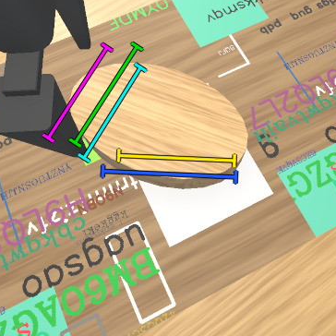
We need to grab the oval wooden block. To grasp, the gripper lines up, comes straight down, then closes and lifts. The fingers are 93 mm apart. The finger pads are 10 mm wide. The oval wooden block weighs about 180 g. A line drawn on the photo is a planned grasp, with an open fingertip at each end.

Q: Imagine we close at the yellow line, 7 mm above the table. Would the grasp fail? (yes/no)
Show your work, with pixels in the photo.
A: Open fingertips: [118, 155] and [234, 160]
Way in: a finger hits the oval wooden block at [114, 141].
Answer: yes
